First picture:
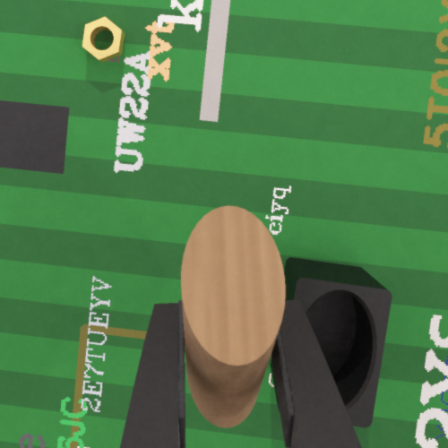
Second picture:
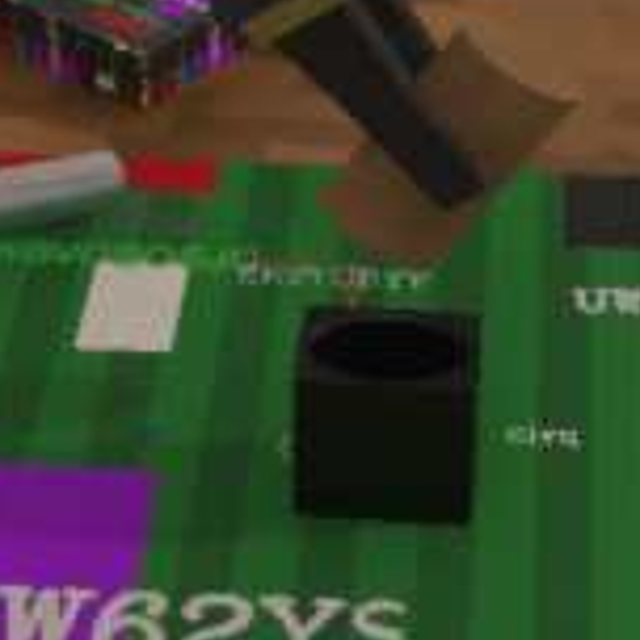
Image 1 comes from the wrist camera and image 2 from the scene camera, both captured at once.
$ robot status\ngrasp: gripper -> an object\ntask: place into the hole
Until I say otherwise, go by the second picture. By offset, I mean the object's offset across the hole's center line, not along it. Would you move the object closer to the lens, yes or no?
Yes
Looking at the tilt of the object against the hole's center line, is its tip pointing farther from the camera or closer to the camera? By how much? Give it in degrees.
Farther, 1°
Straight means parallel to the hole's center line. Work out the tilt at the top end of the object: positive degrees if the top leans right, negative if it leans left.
+34°
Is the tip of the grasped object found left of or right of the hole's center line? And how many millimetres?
Left, 2.2 mm
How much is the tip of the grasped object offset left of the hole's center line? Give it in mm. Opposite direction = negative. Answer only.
+2.2
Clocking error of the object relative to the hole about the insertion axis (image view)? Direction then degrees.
CCW 10 deg
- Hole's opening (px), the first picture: (334, 353)
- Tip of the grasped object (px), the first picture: (223, 363)
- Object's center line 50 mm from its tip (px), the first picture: (230, 298)
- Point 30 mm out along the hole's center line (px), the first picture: (352, 389)
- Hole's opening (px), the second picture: (387, 346)
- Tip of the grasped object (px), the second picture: (379, 228)
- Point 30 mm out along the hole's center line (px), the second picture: (389, 241)
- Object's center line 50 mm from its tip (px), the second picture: (500, 87)
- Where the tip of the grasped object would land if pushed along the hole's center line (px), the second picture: (379, 261)
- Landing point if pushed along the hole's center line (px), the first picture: (224, 353)
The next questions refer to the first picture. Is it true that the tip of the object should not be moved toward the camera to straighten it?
No
